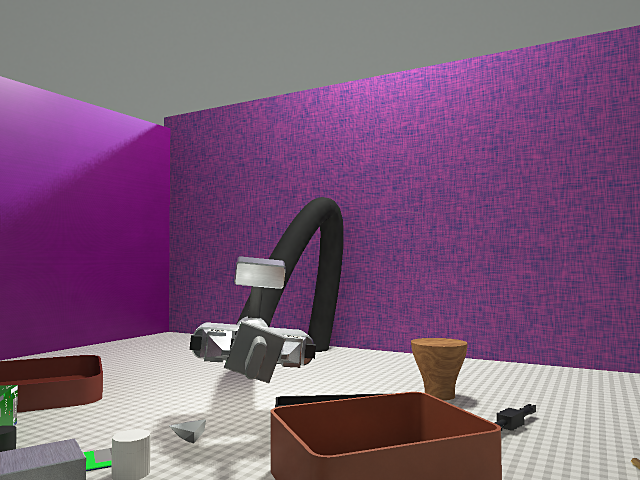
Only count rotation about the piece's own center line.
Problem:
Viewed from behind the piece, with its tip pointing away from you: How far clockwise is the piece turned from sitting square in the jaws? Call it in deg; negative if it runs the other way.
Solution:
-15
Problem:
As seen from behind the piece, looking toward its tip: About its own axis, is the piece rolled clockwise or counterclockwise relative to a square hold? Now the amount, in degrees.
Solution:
15 degrees counterclockwise
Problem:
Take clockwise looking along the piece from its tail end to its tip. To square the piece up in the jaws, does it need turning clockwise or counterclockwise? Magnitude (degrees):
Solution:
15 degrees clockwise
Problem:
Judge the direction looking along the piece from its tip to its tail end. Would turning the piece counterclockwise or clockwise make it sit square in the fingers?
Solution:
counterclockwise
